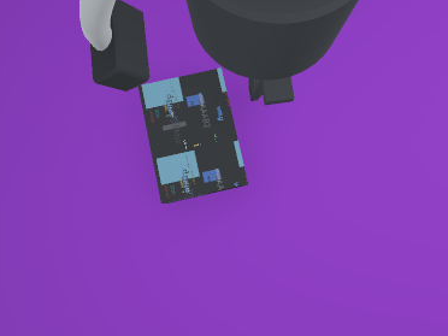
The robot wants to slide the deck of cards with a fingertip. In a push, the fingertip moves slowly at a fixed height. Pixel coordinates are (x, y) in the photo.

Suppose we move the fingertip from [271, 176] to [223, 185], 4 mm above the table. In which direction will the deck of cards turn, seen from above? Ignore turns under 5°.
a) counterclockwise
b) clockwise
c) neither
b
